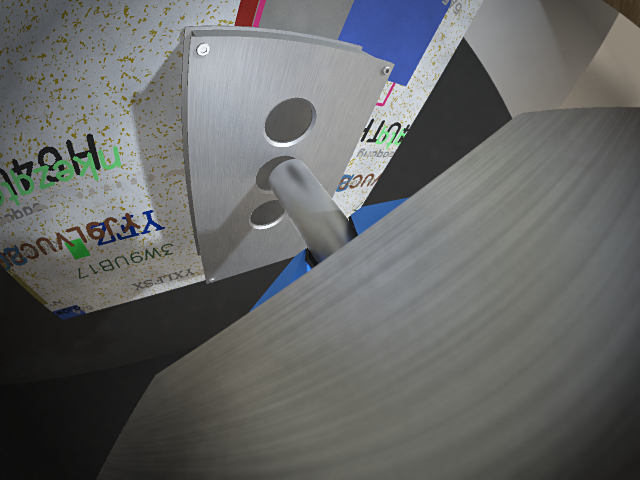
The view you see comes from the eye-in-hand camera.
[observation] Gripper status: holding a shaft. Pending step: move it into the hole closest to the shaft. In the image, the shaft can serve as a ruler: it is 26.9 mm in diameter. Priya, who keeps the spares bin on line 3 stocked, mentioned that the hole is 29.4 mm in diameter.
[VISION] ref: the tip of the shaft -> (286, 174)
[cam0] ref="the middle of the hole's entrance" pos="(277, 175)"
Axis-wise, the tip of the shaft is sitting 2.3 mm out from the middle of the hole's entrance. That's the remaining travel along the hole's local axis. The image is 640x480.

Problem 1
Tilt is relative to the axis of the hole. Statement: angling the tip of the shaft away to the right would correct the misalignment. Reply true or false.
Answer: true

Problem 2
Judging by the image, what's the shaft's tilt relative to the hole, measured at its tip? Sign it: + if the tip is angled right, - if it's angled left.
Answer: -2°
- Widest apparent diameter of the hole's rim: 45 px
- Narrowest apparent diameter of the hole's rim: 29 px
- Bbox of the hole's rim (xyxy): [256, 157, 297, 192]
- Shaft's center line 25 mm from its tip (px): (304, 199)
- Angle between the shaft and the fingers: 51°
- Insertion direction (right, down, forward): [-0.48, -0.78, 0.41]
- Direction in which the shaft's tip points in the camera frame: [-0.51, -0.76, 0.41]
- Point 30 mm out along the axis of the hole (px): (297, 208)
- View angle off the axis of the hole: 48°
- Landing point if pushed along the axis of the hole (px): (284, 171)
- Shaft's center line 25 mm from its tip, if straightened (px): (303, 200)
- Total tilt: 2°
